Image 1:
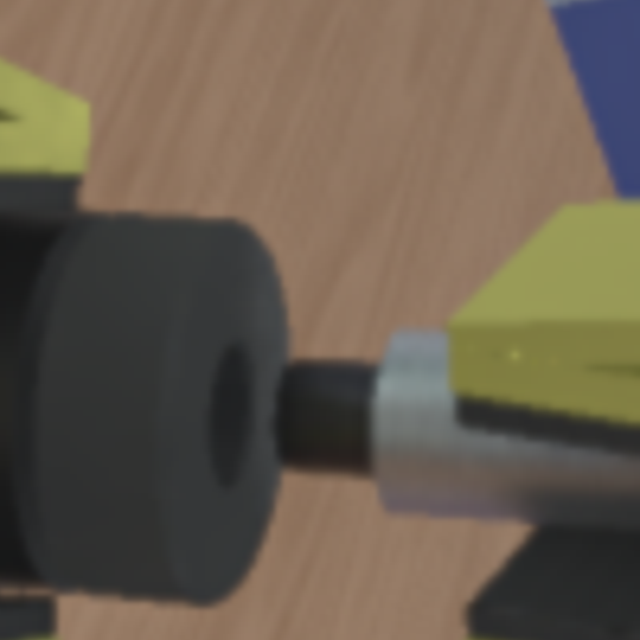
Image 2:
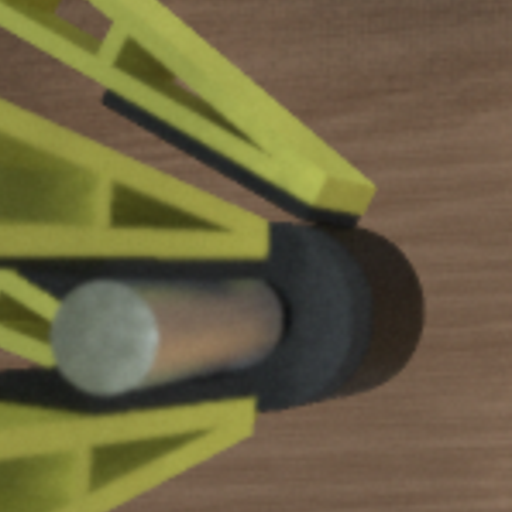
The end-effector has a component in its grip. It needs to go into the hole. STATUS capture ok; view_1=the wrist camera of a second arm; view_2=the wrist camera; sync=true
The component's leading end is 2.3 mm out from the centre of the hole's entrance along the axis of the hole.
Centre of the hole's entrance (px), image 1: (233, 414)
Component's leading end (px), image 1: (287, 414)
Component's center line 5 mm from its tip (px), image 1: (401, 421)
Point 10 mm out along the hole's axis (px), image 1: (459, 432)
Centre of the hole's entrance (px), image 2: (259, 316)
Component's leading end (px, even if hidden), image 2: (253, 317)
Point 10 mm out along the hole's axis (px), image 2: (219, 320)
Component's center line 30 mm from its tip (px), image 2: (133, 333)
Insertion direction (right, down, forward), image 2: [0.30, 0.00, 0.95]
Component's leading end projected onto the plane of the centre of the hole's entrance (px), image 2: (262, 317)
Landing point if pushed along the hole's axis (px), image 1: (235, 410)
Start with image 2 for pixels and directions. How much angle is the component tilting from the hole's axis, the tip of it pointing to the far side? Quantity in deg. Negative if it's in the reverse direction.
3
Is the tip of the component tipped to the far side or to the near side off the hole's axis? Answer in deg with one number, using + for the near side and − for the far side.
-3
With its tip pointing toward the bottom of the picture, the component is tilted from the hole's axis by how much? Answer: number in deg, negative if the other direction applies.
-1
